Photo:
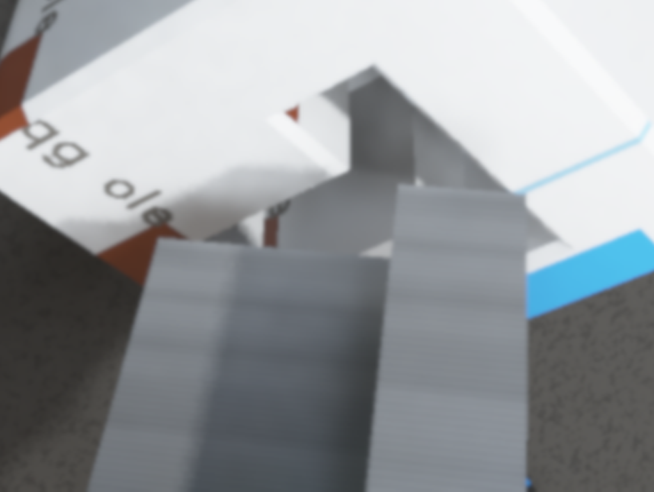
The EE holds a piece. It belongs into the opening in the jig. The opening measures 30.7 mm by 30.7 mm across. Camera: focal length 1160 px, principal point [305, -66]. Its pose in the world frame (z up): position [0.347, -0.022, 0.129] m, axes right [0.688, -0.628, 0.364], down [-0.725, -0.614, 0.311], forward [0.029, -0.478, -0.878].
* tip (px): [338, 290]
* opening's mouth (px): [340, 228]
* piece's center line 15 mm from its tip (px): [314, 460]
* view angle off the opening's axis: 54°
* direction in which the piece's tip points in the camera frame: [0.14, -0.64, 0.75]
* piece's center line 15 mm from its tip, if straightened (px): [336, 460]
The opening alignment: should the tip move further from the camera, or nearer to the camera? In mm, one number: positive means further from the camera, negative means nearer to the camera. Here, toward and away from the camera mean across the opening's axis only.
5.7
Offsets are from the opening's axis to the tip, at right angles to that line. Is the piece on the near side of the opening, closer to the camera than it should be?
Yes
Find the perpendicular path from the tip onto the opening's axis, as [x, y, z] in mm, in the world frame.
[-3.0, -4.5, -1.8]
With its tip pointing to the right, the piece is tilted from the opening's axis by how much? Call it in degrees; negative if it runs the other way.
6
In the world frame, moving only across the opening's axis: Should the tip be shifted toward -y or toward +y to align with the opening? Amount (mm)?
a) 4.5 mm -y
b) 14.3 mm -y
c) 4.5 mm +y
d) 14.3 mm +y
a
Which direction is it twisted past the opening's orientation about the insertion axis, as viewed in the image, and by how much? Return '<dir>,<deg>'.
clockwise,35
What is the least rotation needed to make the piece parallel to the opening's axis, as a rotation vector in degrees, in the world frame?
[3, 6, 2]
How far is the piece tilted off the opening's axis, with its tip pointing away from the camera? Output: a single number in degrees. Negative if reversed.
-1
